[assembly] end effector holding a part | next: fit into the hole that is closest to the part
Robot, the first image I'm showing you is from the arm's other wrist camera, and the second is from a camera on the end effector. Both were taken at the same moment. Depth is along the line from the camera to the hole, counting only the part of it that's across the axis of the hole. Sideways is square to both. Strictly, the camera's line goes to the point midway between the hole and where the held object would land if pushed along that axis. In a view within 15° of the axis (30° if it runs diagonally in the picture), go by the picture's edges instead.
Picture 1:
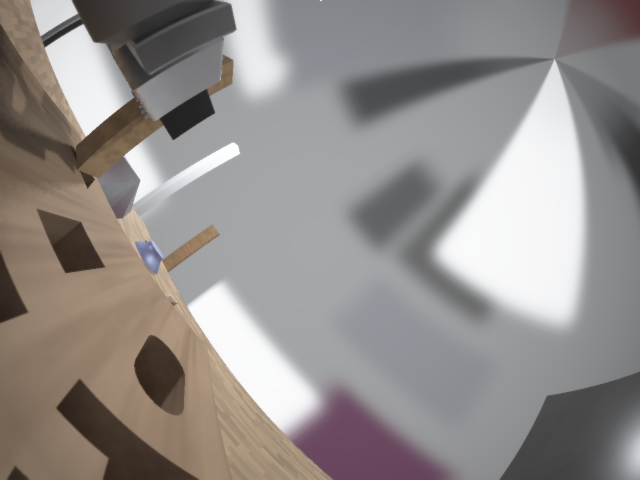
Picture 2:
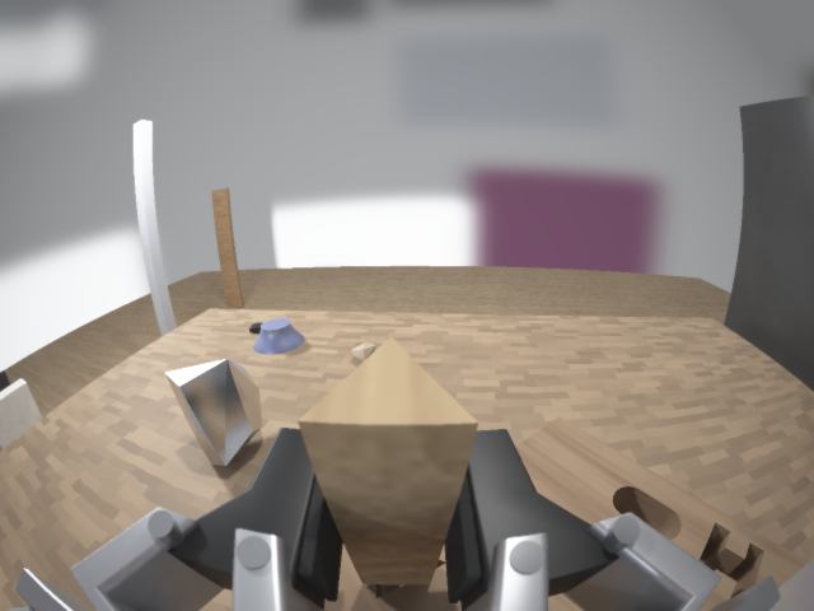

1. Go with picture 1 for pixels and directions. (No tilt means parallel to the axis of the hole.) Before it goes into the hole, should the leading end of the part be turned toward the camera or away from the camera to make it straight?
toward
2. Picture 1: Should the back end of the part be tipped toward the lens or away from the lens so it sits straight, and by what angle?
Away from the lens, 6°
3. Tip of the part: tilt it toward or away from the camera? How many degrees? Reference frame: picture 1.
Toward, 6°
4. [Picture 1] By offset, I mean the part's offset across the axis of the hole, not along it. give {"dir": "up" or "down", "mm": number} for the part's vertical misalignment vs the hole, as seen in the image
{"dir": "up", "mm": 2.3}
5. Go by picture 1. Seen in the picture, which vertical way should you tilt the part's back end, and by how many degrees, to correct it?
Down, 7°
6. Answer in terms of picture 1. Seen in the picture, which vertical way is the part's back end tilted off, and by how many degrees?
Up, 7°
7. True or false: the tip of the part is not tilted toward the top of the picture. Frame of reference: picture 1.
True
